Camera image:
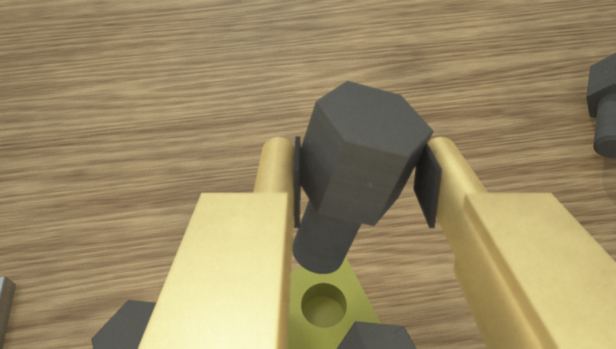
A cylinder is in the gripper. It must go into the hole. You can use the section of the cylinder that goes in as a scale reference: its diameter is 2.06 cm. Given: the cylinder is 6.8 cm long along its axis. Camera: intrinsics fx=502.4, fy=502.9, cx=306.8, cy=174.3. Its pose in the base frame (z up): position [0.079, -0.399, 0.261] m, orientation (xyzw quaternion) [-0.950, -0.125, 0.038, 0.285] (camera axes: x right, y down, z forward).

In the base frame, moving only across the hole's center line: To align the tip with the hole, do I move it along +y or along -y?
+y
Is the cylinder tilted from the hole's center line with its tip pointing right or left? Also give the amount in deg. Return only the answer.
left, 13.5°
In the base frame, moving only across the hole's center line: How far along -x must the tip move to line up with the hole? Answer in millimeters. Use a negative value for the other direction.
-4.1
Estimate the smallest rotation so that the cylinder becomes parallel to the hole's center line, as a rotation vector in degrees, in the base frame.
[18, -10, 0]
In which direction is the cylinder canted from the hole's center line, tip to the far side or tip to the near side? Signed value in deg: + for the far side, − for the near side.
-15.6
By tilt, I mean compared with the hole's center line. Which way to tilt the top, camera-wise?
Toward the camera.
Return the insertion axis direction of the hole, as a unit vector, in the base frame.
[0.00, 0.00, -1.00]
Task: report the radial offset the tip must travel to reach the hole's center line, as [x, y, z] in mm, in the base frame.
[4.1, 2.1, 0.0]
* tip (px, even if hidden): (316, 255)
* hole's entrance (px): (323, 304)
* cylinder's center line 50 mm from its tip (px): (357, 160)
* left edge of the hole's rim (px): (301, 303)
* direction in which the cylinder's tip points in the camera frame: [-0.25, 0.72, 0.65]
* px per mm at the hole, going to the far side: 2.0
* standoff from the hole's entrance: 60.0 mm
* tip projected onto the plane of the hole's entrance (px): (314, 306)
